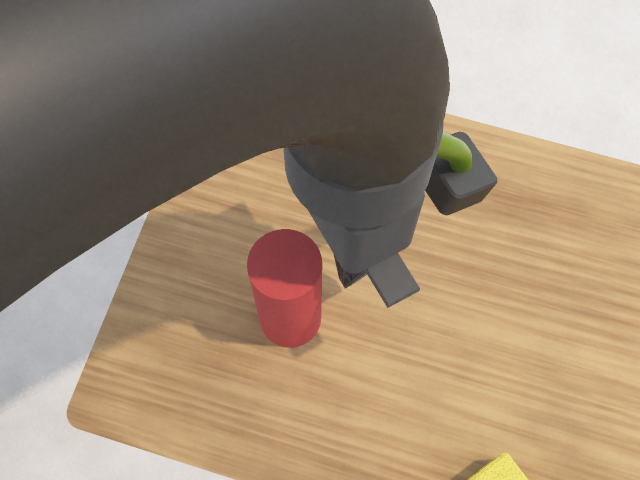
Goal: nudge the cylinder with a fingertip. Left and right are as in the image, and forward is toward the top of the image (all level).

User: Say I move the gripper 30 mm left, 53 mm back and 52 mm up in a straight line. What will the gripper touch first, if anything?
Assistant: The cylinder
